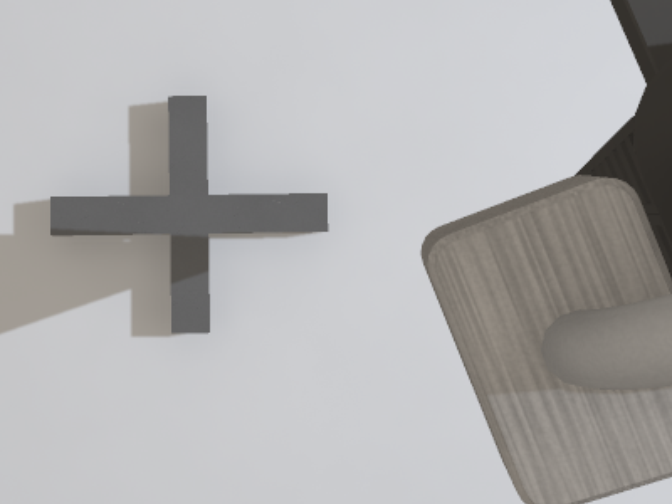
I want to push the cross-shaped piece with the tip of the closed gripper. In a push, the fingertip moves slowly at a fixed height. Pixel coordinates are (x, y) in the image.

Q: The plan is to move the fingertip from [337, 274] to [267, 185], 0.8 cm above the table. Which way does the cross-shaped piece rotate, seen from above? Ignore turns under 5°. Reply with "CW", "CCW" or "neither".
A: CCW
